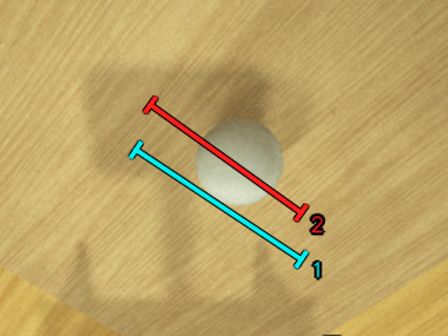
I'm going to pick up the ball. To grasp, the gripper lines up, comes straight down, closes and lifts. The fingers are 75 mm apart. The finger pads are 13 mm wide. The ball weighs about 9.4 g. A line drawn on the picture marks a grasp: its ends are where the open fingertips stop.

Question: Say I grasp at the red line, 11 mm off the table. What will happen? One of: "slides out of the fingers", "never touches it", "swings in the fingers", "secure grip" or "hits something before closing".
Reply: secure grip
